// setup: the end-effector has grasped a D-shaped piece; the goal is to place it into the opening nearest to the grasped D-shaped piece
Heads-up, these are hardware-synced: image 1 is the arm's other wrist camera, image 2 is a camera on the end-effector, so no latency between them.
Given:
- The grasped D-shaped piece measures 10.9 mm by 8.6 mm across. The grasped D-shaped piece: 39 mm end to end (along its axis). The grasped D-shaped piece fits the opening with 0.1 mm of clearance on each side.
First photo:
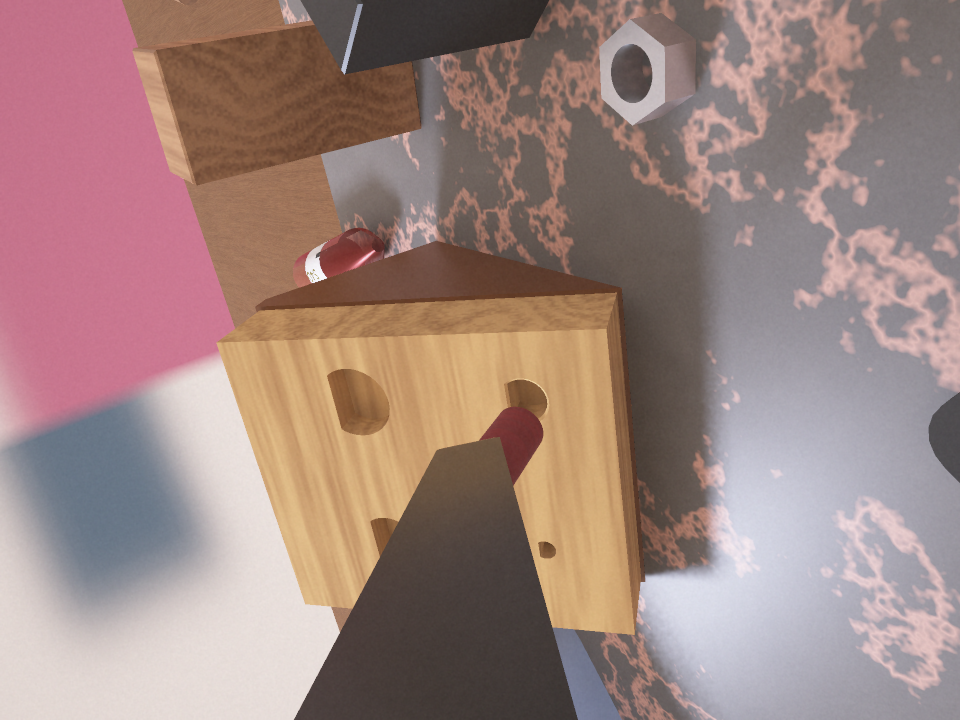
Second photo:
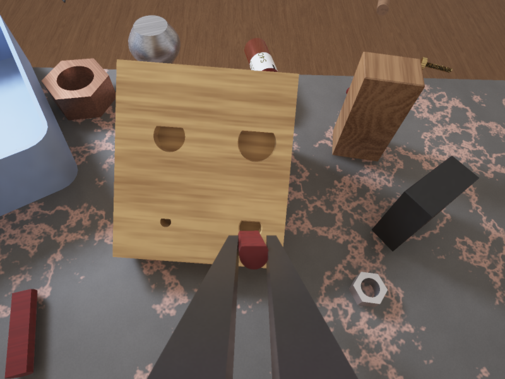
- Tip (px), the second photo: (248, 237)
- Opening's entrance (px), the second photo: (250, 228)
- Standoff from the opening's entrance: 11.1 mm
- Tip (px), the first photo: (519, 429)
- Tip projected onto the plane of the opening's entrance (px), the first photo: (530, 403)
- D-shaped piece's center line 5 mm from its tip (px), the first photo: (511, 440)
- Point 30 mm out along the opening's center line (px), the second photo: (249, 245)
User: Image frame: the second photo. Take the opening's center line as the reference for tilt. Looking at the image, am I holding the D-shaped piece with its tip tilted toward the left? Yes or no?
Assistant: Yes
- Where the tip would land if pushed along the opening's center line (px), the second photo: (249, 231)
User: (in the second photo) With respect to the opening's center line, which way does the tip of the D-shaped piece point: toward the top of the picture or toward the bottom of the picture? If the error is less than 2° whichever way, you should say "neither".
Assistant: Down
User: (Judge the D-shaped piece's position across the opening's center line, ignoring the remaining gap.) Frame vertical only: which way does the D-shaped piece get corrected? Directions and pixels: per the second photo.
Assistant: Toward the top
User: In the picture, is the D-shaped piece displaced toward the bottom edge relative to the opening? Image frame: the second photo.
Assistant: Yes
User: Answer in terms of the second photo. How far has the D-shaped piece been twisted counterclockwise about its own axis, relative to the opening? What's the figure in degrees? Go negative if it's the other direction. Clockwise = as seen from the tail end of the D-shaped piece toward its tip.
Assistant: 4
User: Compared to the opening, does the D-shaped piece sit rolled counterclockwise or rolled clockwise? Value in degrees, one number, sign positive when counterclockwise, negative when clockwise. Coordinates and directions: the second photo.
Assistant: 4
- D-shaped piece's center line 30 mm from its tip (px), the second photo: (252, 249)
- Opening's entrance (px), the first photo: (522, 402)
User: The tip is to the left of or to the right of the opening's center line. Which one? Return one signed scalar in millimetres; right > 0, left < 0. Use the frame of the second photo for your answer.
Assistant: -0.6
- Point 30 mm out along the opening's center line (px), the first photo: (489, 478)
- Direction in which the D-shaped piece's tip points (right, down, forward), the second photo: [-0.06, -0.02, 1.00]
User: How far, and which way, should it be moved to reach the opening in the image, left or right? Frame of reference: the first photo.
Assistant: 1.7 mm left
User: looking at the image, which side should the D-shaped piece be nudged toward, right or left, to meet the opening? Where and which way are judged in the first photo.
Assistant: left
